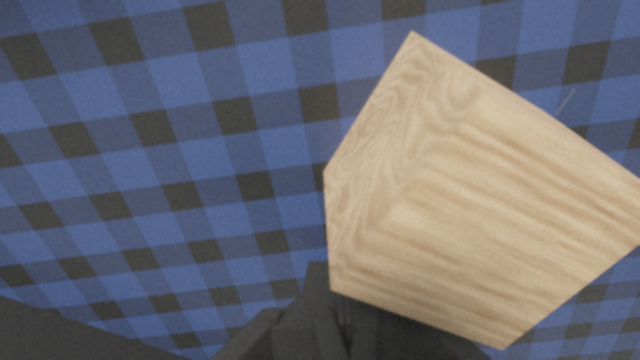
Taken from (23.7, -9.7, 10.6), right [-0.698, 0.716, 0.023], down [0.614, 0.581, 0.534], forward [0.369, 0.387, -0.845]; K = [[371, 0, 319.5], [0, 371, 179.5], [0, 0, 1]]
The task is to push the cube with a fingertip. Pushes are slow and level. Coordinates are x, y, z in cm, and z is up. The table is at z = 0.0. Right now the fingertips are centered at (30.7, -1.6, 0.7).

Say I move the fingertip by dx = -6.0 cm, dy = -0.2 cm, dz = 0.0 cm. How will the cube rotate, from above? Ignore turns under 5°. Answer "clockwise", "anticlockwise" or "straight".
anticlockwise

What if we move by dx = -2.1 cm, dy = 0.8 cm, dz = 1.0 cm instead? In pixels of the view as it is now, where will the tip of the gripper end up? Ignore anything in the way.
(400, 280)

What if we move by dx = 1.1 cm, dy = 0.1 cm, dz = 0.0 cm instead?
(319, 294)
